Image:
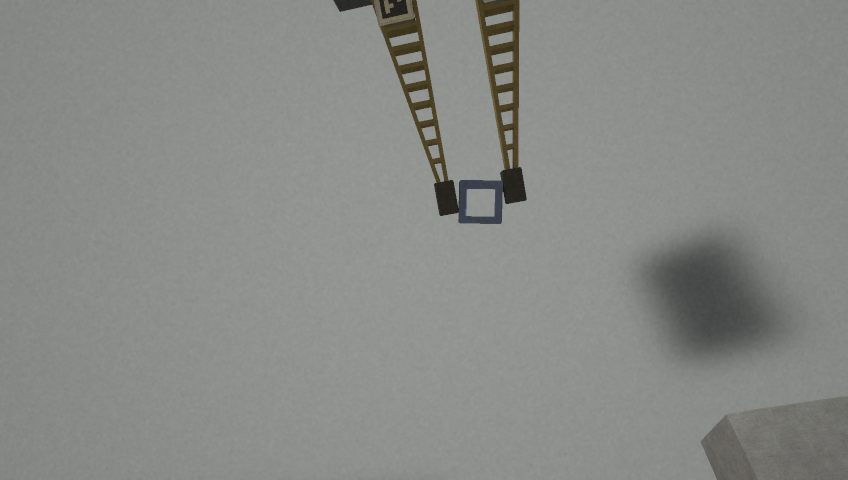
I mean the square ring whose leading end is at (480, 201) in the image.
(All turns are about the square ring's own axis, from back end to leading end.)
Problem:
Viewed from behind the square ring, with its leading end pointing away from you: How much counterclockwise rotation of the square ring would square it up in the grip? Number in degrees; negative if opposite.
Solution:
-12
